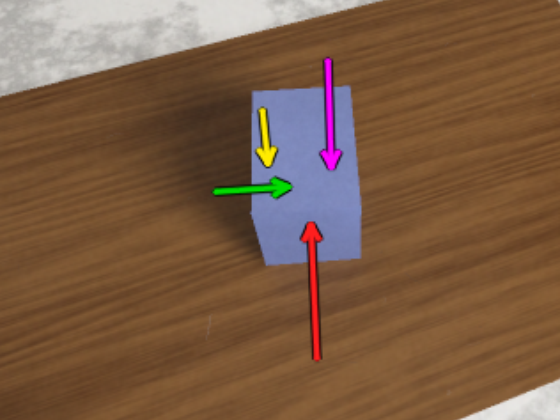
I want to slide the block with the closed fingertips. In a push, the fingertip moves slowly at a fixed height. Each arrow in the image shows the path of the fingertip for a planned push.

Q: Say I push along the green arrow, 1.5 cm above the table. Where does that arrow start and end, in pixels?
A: From [215, 191] to [288, 186]

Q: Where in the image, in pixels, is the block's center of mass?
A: [307, 176]

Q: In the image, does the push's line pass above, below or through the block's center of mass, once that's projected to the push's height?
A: Through it

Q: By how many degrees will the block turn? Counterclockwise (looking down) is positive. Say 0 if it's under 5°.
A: 0
